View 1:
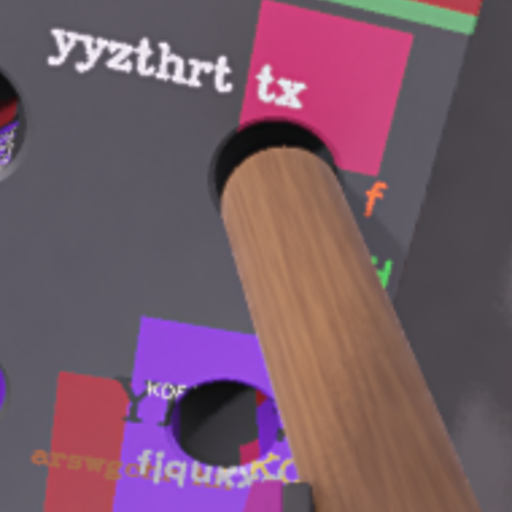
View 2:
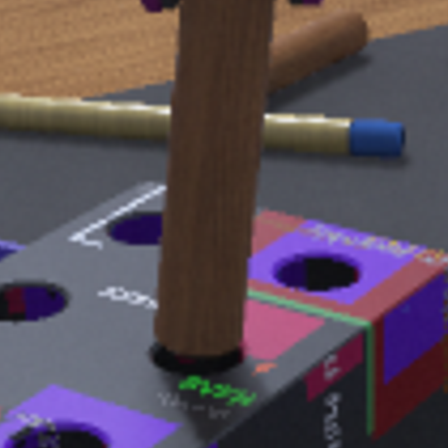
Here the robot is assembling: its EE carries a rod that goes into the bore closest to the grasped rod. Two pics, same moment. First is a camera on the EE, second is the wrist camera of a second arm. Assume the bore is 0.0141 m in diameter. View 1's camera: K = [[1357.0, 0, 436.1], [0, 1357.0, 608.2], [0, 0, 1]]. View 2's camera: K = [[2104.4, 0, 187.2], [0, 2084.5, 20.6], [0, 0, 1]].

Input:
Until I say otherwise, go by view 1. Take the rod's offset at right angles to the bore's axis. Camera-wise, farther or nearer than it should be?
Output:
Farther

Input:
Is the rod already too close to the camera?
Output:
No

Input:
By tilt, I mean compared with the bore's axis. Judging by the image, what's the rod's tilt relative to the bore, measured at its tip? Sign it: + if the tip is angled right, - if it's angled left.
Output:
-7°

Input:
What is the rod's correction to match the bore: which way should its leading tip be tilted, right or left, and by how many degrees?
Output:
Right, 7 degrees

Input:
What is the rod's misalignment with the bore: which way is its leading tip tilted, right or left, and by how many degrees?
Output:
Left, 7 degrees
